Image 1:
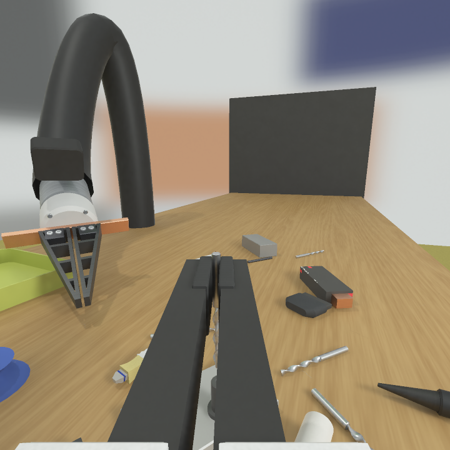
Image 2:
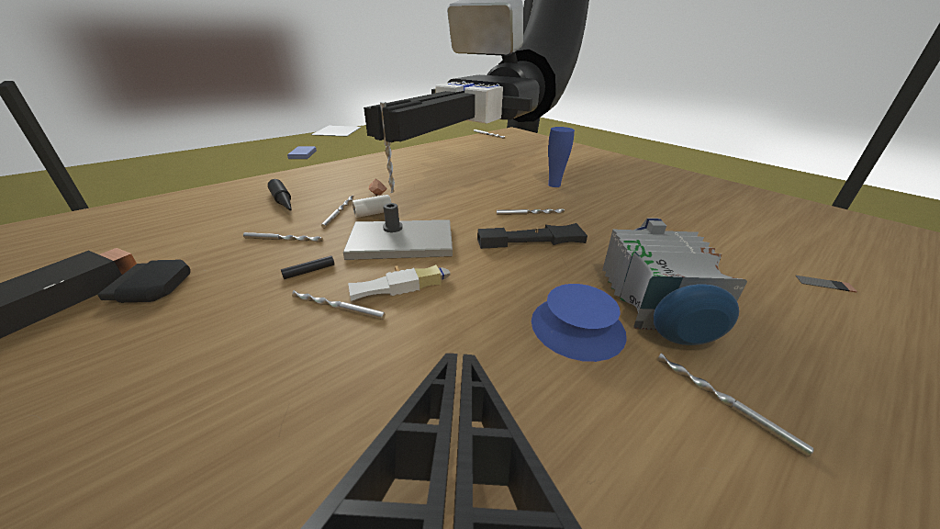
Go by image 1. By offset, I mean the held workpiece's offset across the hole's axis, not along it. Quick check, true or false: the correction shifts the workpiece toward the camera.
False
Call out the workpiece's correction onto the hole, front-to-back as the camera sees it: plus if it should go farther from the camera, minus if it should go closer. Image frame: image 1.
+1.5 mm
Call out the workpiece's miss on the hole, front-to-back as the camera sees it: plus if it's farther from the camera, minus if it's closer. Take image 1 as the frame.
-1.5 mm
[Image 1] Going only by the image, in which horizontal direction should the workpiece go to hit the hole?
Rightward
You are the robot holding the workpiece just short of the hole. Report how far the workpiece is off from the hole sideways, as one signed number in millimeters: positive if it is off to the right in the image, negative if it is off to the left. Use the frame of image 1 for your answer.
-1.9 mm
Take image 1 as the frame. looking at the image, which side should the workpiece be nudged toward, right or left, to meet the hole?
right
